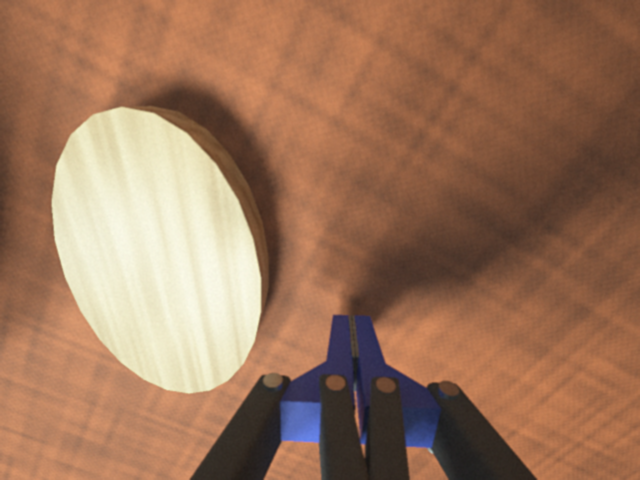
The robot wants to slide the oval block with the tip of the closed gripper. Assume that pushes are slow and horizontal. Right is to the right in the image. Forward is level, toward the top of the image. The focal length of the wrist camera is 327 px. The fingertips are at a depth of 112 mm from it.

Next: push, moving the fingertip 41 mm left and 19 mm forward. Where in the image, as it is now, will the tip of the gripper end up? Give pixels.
[223, 281]

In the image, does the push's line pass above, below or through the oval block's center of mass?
Through it

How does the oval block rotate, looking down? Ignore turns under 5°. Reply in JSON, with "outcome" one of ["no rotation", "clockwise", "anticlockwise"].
{"outcome": "no rotation"}

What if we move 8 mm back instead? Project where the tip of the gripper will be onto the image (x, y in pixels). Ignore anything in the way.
[349, 350]
